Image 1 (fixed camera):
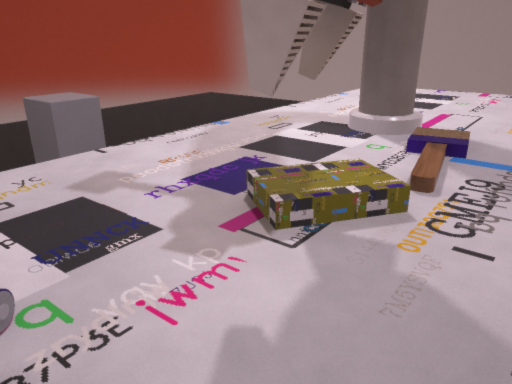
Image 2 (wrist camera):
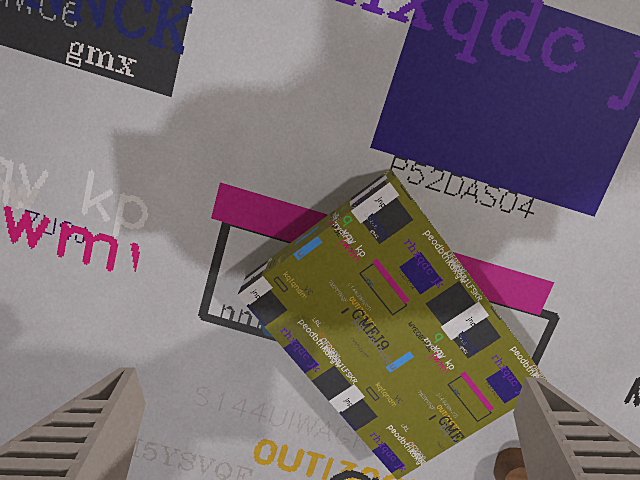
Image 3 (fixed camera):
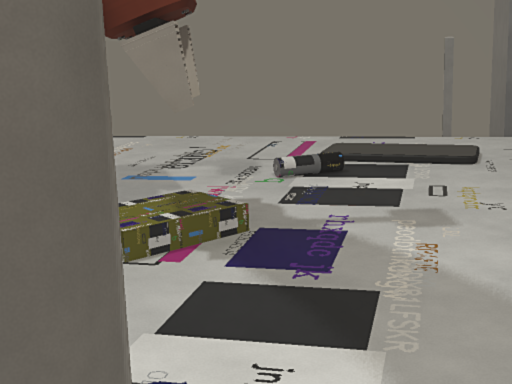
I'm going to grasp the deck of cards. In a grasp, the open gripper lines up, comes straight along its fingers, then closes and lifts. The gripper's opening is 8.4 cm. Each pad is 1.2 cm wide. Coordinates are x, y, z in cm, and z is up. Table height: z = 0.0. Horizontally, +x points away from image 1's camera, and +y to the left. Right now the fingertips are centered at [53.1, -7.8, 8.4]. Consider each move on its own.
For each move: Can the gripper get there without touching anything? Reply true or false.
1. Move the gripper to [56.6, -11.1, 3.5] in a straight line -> true
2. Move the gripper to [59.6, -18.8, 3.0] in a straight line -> true
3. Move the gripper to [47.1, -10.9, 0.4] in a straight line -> false
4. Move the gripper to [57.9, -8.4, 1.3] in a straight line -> false
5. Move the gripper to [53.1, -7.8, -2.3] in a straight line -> false
